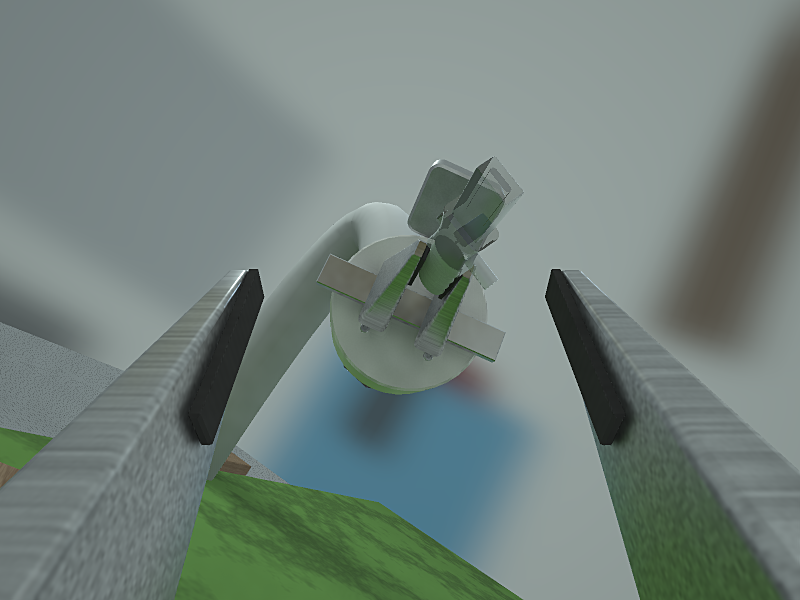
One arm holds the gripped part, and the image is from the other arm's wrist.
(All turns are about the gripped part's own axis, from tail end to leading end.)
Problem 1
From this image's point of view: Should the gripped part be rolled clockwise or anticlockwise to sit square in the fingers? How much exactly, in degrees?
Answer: 30° anticlockwise
